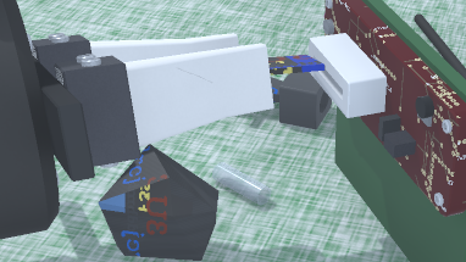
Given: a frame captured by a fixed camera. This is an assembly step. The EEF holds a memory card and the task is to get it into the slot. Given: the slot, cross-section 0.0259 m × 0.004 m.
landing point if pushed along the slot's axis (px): (323, 61)
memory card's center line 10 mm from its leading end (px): (287, 64)
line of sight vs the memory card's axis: 76 degrees
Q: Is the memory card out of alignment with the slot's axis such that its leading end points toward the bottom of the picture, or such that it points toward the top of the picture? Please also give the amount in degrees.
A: 4 degrees down
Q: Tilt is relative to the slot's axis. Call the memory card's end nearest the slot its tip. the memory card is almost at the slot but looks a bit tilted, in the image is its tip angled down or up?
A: its tip is angled down.
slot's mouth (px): (327, 77)
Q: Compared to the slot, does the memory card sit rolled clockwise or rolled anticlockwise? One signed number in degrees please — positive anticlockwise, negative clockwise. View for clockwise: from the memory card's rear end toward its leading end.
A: +19
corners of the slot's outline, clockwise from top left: (313, 55), (342, 89), (342, 100), (313, 65)
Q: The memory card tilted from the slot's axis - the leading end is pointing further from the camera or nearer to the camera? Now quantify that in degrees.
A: 6 degrees nearer
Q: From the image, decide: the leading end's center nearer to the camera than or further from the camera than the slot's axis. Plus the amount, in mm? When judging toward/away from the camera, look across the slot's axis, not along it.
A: 1.5 mm further
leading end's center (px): (315, 62)
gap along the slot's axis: 2.8 mm
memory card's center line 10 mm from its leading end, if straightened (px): (288, 66)
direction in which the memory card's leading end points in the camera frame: [0.93, -0.14, 0.35]
